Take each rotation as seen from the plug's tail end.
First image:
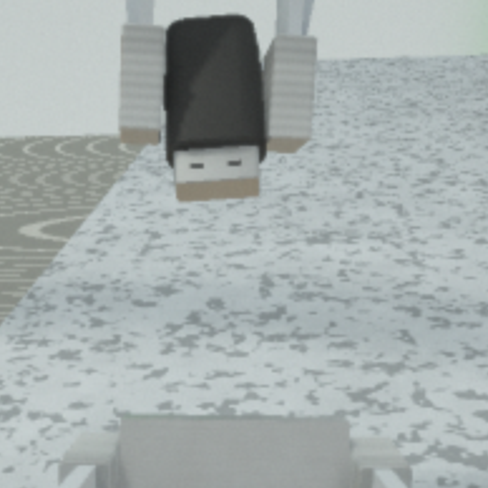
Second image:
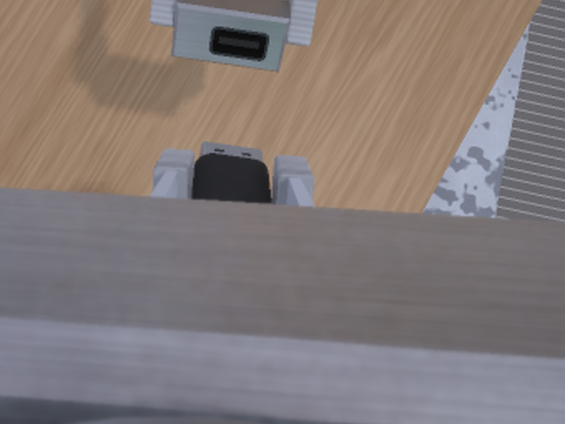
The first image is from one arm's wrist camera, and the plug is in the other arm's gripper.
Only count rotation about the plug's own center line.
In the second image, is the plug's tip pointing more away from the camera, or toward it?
Away

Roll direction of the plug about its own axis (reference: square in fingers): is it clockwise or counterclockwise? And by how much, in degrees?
Clockwise, 9°

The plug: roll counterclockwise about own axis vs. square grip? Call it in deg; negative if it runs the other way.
-9
